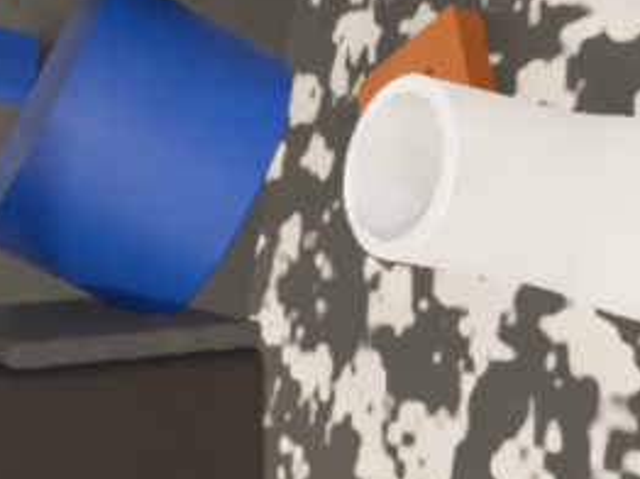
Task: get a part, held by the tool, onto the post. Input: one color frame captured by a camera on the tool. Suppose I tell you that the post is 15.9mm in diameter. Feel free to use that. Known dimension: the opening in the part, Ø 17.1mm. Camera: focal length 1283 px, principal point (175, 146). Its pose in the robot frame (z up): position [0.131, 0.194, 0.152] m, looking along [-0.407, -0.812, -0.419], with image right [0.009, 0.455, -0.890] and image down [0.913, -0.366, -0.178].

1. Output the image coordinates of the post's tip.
(395, 165)

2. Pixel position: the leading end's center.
(217, 191)

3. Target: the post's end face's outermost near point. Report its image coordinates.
(451, 174)

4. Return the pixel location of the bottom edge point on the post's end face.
(377, 257)

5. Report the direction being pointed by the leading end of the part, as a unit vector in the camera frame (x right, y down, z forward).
[0.87, 0.45, 0.20]

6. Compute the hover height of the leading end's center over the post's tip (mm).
20.5

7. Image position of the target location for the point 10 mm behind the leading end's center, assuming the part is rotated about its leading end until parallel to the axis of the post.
(89, 167)

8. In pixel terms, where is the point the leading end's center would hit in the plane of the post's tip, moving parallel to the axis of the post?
(445, 233)

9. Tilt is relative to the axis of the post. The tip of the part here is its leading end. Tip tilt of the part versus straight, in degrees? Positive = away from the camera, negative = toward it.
-13°

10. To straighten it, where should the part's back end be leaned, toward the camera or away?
It should be leaned toward the camera.

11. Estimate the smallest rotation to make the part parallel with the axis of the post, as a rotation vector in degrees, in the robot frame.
[-4, 20, 0]

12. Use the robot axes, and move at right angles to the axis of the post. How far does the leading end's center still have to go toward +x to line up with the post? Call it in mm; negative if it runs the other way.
-8.0

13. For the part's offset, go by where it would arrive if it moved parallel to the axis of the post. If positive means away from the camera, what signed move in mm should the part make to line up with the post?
+8.6 mm

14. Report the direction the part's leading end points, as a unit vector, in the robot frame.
[0.34, 0.07, -0.94]

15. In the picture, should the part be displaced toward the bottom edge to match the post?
No

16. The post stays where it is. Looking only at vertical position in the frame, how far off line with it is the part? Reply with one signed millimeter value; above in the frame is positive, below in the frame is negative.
-4.6 mm

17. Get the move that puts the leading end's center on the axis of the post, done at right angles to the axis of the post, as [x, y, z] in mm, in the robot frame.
[-8.0, -5.6, 0.0]
